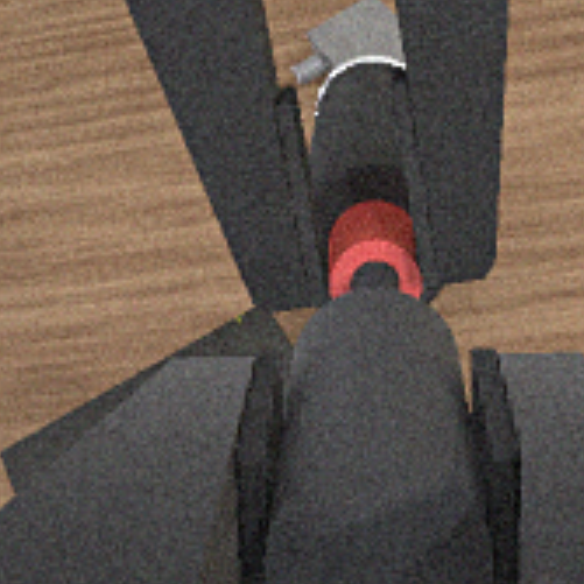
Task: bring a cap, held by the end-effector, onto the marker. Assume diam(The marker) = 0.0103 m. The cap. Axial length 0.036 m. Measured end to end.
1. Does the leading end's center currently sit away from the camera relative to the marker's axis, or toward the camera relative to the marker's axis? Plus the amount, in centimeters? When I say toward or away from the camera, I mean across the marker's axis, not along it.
Toward, 0.37 cm
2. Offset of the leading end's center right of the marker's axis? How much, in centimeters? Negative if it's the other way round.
-0.01
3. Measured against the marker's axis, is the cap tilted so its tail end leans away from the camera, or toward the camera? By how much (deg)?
0°
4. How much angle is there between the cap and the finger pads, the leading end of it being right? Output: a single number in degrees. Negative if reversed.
0
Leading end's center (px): [376, 367]
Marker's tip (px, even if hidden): [376, 314]
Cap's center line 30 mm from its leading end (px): [378, 520]
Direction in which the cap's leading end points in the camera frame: [0.01, -0.31, 0.95]
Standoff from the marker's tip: 2.76 cm
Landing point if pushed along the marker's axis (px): [374, 276]
